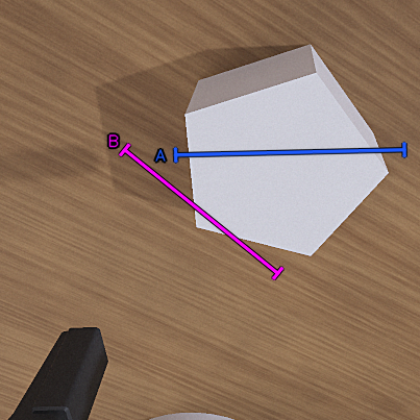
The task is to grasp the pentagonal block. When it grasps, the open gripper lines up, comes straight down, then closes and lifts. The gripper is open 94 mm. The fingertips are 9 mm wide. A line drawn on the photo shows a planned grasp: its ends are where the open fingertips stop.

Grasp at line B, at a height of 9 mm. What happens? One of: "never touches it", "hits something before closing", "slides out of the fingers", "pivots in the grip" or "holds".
never touches it
